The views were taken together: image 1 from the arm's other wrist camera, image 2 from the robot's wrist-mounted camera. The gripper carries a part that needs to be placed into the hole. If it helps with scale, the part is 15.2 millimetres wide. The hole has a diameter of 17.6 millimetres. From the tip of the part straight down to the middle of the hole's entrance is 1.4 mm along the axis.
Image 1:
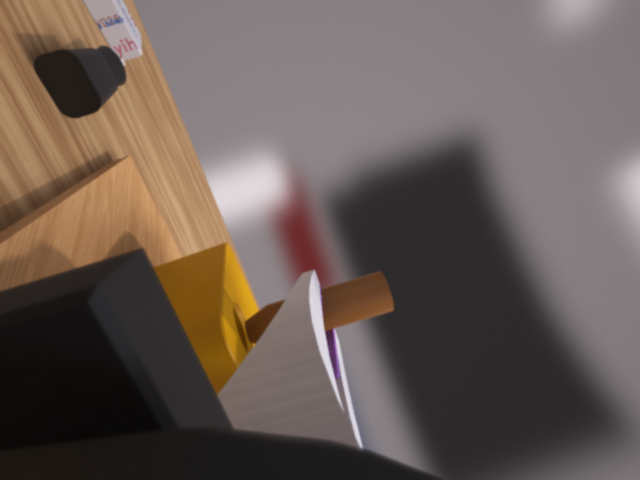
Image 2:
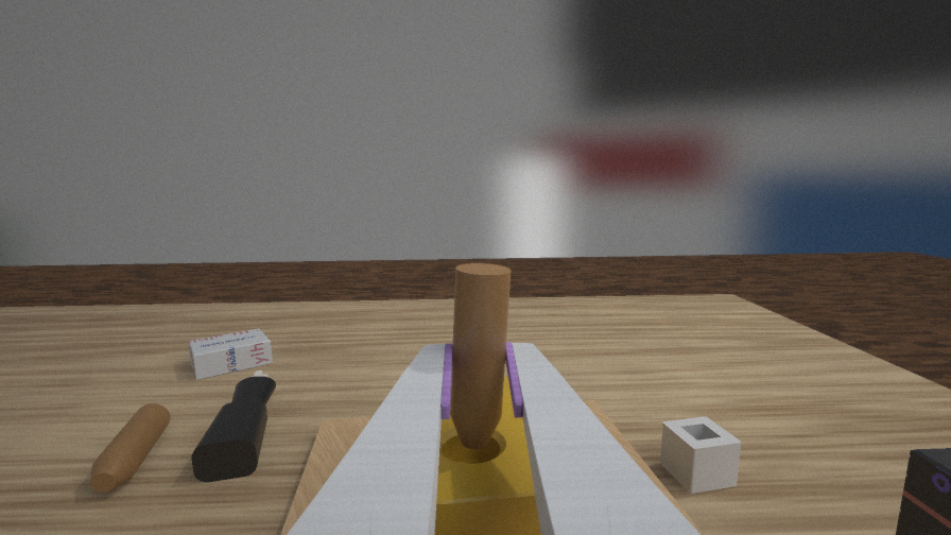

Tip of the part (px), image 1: (248, 332)
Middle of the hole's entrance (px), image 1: (243, 329)
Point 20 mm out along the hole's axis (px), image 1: (295, 310)
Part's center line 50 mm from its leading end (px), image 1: (379, 292)
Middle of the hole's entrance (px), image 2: (471, 443)
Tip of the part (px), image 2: (474, 441)
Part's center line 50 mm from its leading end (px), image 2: (482, 277)
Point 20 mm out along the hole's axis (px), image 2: (470, 380)
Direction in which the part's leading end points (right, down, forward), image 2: [-0.05, 0.98, 0.20]
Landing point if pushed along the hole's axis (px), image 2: (474, 445)
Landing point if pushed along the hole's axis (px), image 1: (244, 333)
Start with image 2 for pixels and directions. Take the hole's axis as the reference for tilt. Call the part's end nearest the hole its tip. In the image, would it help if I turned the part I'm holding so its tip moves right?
Yes
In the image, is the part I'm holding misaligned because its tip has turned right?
No
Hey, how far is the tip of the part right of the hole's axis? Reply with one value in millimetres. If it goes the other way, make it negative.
1
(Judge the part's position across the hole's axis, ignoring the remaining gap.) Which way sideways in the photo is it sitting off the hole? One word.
right
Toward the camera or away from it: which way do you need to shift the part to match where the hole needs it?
Away
